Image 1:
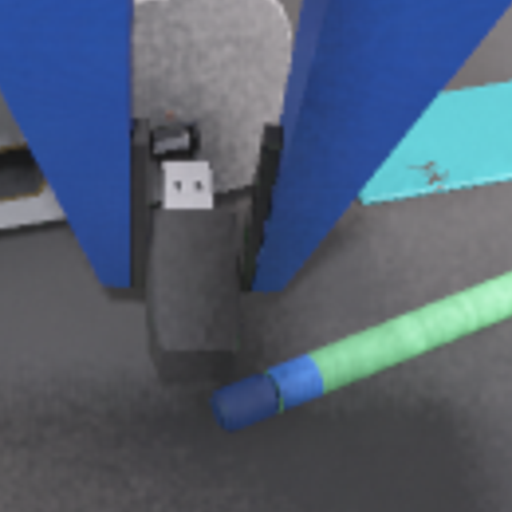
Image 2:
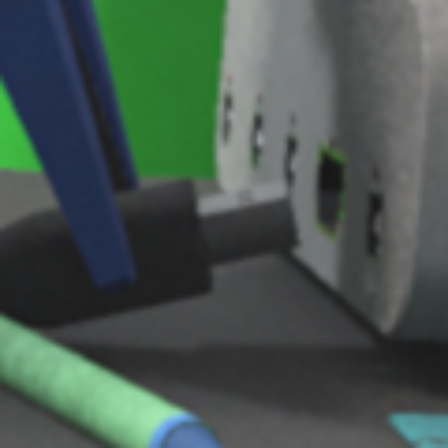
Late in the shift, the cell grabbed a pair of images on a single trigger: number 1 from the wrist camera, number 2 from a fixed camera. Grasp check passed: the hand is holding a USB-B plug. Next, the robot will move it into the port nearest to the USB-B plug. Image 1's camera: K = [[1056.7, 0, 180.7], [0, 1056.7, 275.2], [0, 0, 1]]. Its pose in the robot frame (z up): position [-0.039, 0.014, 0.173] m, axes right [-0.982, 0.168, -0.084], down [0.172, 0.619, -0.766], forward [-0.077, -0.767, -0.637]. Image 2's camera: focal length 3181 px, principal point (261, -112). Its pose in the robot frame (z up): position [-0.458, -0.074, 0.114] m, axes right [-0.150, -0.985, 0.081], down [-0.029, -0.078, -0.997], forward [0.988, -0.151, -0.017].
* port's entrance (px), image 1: (173, 146)
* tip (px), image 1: (184, 173)
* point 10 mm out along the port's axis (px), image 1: (182, 175)
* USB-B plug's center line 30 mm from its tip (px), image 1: (193, 316)
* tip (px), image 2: (294, 214)
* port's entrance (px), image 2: (374, 225)
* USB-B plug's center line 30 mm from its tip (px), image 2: (65, 264)
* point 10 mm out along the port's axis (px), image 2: (297, 220)
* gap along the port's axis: 10.6 mm
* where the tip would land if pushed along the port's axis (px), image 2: (375, 219)
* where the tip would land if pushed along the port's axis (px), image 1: (175, 142)
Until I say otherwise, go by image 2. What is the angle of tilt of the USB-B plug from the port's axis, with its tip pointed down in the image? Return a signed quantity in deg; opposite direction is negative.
-16
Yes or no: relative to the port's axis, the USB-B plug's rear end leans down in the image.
yes
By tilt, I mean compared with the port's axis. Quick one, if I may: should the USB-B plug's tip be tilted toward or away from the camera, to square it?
Away
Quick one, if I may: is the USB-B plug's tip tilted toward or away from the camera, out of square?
Toward
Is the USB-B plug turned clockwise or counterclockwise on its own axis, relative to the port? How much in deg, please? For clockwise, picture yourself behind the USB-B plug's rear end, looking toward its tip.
clockwise, 8°
